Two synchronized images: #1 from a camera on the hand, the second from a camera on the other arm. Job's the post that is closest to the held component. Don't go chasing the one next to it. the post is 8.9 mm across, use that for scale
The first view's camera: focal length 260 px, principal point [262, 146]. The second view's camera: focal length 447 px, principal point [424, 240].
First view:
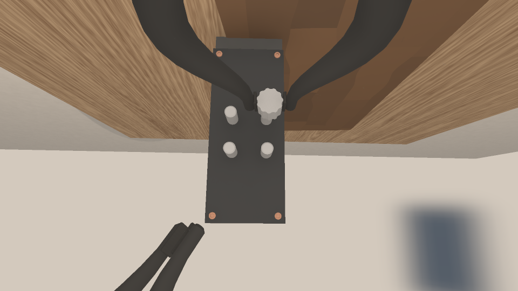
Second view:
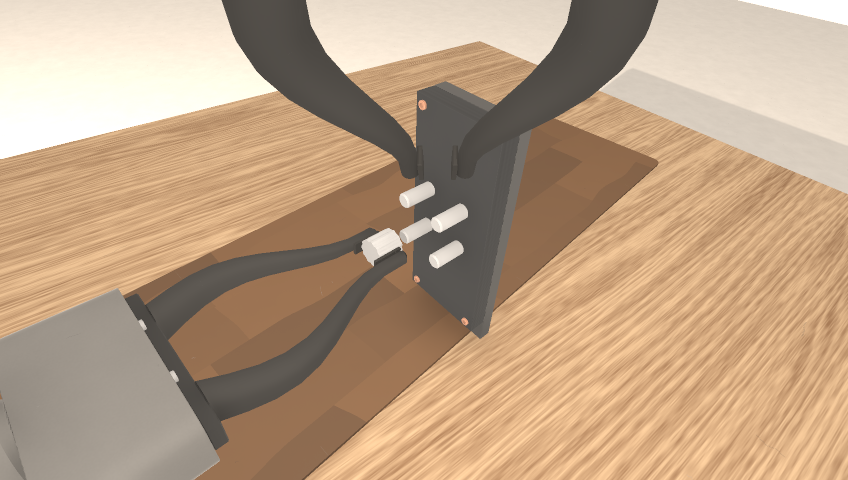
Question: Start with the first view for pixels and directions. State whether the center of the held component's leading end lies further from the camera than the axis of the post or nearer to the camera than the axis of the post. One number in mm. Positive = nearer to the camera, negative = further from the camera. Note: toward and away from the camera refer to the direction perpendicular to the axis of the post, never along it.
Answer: -0.2
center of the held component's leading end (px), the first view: [269, 108]
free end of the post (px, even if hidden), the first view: [267, 111]
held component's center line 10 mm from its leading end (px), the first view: [269, 104]
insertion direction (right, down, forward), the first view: [-0.03, 0.20, 0.98]
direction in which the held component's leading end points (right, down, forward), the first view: [0.03, 0.16, 0.99]
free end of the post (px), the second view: [403, 237]
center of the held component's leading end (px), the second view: [393, 240]
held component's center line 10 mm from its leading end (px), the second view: [380, 248]
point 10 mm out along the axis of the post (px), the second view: [389, 244]
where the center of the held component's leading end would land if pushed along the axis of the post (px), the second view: [401, 236]
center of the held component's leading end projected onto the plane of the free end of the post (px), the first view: [269, 111]
